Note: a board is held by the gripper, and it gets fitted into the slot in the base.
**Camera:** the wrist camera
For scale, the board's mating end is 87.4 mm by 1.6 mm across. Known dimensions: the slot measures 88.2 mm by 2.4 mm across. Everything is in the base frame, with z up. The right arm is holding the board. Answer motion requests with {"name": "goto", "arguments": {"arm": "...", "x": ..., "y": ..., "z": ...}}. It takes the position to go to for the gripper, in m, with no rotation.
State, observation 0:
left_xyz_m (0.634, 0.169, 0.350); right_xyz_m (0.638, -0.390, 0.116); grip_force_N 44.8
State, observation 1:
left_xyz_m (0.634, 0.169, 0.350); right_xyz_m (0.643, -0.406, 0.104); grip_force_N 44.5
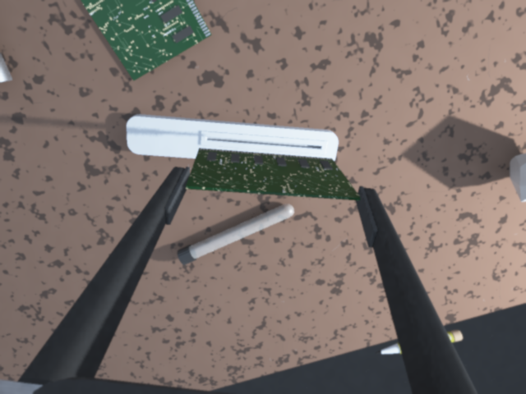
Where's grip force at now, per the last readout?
44.5 N
